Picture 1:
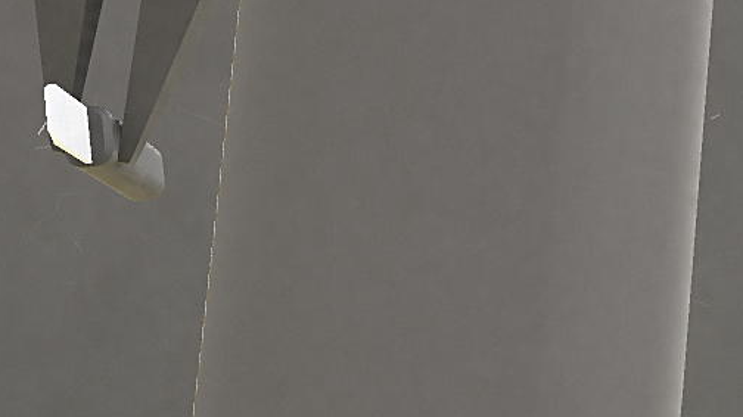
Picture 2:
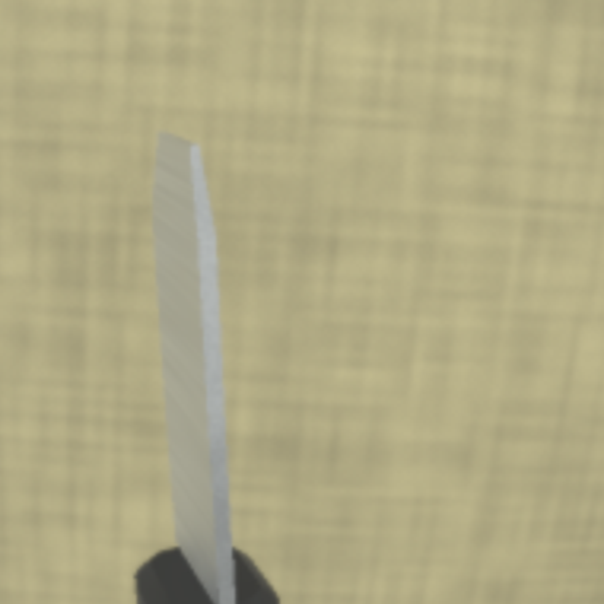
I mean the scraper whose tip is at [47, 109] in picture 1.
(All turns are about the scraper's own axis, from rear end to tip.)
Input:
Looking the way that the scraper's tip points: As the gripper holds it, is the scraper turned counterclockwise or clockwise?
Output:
clockwise

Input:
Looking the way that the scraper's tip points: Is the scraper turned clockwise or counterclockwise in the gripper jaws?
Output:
clockwise

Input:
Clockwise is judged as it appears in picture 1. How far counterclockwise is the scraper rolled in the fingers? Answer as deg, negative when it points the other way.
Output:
15.8
